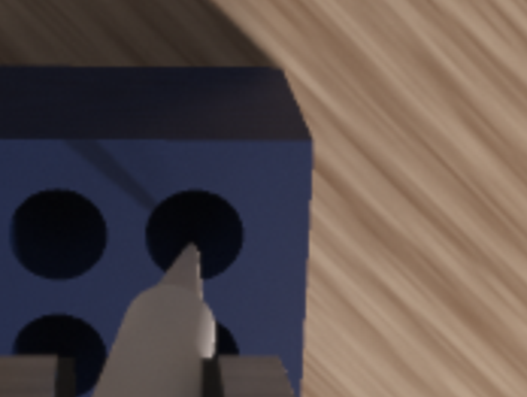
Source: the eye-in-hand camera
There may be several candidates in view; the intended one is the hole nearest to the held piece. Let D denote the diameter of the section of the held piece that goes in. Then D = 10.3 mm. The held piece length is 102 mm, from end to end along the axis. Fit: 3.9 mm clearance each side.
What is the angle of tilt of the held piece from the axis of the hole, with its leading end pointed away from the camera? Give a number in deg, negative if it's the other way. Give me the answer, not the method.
+11
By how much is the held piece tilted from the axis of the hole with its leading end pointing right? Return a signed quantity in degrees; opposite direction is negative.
+5
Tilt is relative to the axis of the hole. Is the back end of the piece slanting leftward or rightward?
It slants leftward.
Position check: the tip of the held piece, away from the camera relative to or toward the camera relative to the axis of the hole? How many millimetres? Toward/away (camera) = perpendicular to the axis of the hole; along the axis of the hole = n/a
Away, 0.6 mm
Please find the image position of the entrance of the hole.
(194, 235)
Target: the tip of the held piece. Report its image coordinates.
(191, 249)
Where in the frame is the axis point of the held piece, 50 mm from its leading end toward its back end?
(167, 337)
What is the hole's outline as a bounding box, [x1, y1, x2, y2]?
[145, 190, 243, 280]
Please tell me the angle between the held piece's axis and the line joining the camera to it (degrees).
14 degrees
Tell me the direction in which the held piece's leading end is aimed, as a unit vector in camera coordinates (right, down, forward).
[0.12, -0.08, 0.99]
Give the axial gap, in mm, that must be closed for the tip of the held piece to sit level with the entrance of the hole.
4.5 mm
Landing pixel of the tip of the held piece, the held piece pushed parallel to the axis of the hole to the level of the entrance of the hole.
(190, 239)
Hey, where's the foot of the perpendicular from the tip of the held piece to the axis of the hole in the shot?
(195, 246)
